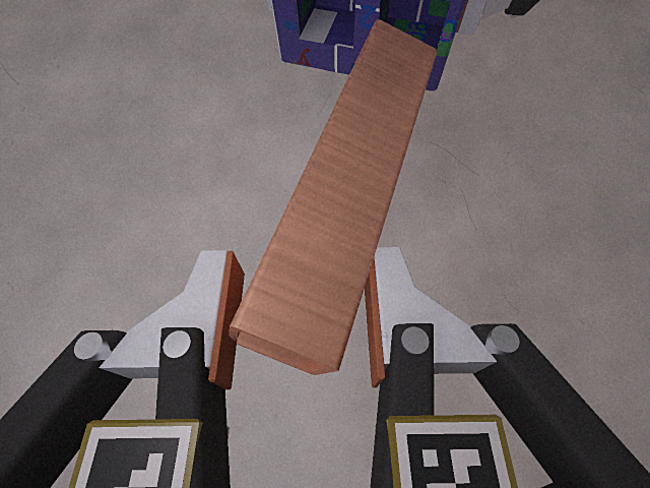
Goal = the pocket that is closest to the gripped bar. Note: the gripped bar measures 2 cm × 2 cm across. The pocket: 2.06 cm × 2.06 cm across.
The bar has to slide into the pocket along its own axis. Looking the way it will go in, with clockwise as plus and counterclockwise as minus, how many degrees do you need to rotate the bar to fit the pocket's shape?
-16.4°
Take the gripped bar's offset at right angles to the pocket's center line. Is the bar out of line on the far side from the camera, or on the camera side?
On the far side from the camera, 1.6 mm.
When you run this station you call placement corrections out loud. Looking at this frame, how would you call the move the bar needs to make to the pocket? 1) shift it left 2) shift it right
2
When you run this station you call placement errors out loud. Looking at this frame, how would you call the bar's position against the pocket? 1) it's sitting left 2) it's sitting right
1
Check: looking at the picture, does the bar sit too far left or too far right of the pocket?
Too far left
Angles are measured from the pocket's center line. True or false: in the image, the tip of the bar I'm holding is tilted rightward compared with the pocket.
True
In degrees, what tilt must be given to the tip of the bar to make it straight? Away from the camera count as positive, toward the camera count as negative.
-4.6°
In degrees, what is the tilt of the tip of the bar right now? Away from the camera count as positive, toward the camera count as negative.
+4.6°
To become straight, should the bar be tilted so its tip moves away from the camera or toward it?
It should be tilted so its tip moves toward the camera.
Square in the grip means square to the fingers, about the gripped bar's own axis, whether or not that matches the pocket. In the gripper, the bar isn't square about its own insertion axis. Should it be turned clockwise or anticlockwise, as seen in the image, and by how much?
anticlockwise, 17.0°
